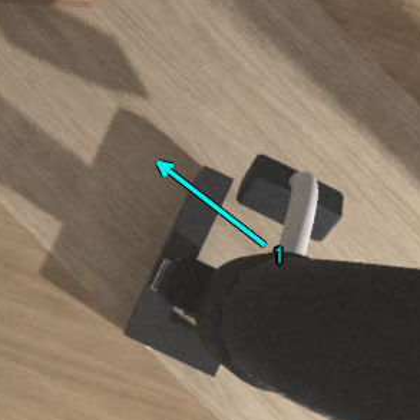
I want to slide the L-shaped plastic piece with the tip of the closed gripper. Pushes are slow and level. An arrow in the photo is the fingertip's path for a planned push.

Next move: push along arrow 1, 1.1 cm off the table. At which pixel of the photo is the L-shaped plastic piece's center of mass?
(179, 280)

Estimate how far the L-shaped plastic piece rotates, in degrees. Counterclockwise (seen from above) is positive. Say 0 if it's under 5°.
36
